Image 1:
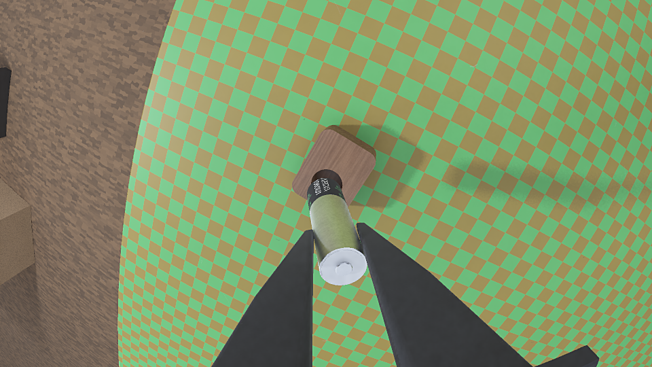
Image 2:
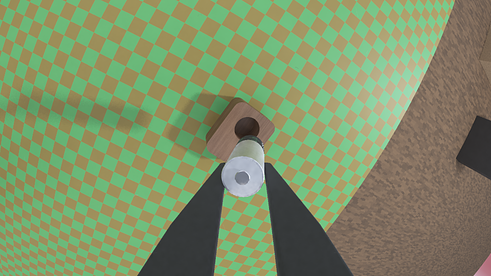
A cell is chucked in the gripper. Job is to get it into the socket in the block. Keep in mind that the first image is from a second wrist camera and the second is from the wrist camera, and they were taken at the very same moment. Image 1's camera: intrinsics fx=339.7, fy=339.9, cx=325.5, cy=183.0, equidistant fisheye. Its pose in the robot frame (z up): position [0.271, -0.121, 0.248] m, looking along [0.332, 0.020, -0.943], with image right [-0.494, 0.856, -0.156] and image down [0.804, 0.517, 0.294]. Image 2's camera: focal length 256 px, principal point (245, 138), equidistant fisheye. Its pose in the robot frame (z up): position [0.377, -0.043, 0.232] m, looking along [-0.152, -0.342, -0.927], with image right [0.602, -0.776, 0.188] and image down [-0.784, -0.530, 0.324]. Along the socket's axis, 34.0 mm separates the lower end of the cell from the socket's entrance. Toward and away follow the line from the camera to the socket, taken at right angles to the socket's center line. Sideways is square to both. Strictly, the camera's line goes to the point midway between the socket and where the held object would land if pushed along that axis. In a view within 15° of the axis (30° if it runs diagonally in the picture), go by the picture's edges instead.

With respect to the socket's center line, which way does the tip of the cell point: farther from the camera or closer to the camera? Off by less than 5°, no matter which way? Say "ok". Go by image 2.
farther

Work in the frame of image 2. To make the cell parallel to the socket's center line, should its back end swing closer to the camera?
no

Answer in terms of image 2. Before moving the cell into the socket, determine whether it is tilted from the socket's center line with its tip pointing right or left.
right

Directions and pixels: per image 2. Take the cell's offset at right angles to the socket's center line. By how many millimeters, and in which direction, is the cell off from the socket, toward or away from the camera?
1.8 mm away from the camera

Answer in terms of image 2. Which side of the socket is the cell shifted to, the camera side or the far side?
The far side, 1.8 mm.
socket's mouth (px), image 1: (326, 184)
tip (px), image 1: (324, 193)
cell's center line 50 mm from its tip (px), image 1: (336, 241)
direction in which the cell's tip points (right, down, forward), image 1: [-0.12, -0.43, 0.90]
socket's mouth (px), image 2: (247, 129)
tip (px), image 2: (250, 148)
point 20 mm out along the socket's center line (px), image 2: (252, 136)
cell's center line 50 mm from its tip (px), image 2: (245, 166)
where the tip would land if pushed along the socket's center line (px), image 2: (242, 134)
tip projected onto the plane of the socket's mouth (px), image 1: (332, 177)

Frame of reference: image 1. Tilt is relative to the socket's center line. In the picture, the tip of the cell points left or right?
left

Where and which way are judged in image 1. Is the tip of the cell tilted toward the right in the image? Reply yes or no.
no
